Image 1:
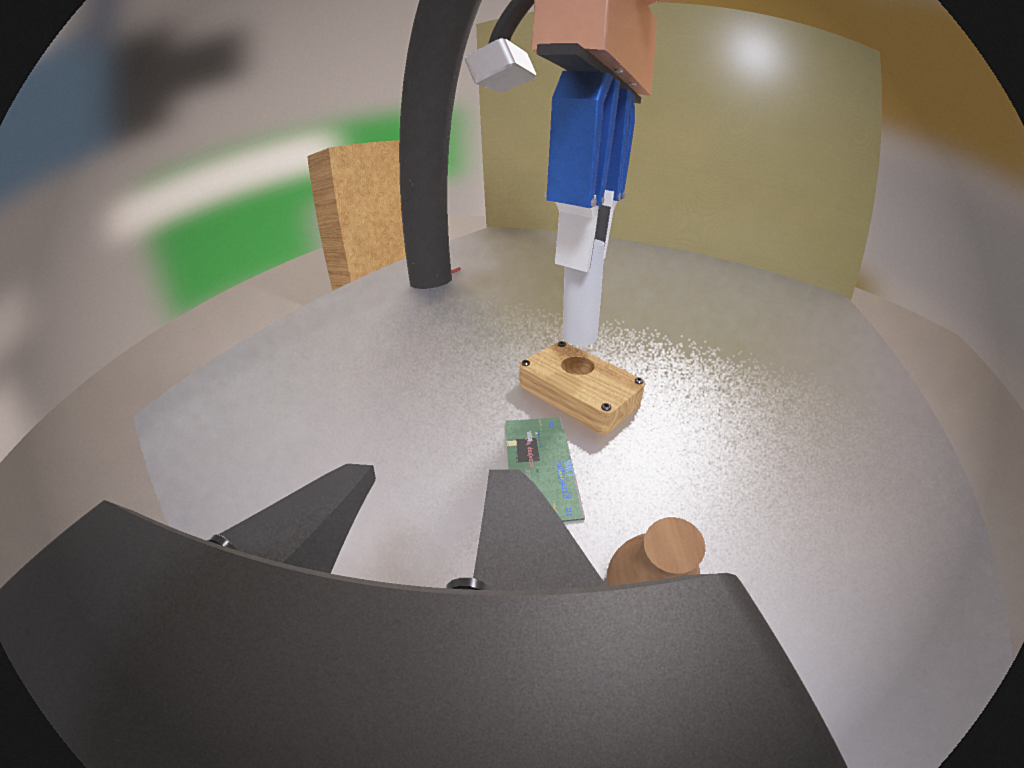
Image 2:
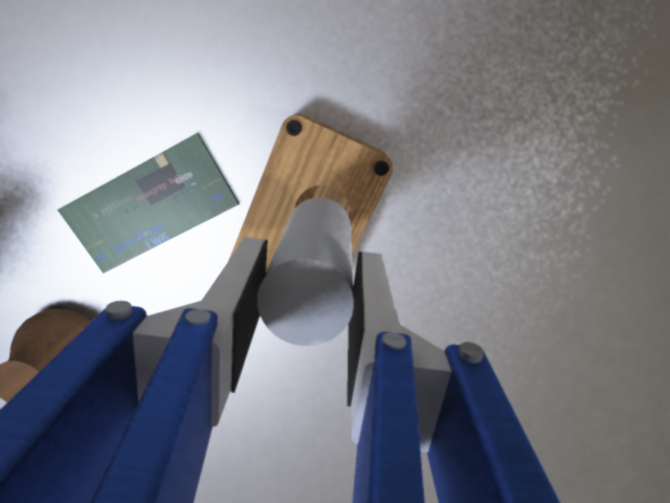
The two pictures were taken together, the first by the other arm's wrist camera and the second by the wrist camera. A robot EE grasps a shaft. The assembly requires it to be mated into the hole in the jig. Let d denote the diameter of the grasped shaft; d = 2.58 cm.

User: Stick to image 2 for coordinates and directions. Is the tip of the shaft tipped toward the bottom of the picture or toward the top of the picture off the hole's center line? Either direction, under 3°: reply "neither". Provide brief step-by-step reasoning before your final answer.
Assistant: Tip at (319, 228)
50 mm back along its center line: (310, 274)
If it were straight, that would be at (310, 274)
The difference has a component of 0.0 px toward the top of the picture
At about 2.99 px/mm, that's 0.0 / 2.99 = 0.0 mm
Its back end leans asin(0.0 / 50) = 0° that way
Final answer: neither

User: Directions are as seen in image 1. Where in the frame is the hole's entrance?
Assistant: (577, 365)

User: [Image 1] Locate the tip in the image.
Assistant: (579, 337)

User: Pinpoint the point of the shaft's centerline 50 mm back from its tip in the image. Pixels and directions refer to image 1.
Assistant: (583, 271)

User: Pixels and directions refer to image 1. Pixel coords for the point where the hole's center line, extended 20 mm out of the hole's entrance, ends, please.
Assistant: (579, 342)

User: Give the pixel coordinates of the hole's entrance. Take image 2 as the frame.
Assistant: (322, 212)

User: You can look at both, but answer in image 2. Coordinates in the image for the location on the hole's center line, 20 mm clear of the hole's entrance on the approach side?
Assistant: (320, 225)

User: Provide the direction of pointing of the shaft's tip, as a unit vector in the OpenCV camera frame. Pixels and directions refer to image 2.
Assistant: [0.02, -0.33, 0.94]

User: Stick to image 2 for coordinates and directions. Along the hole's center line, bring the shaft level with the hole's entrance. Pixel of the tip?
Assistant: (322, 212)

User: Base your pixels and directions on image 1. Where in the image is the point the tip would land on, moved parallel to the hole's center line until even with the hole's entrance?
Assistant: (577, 365)
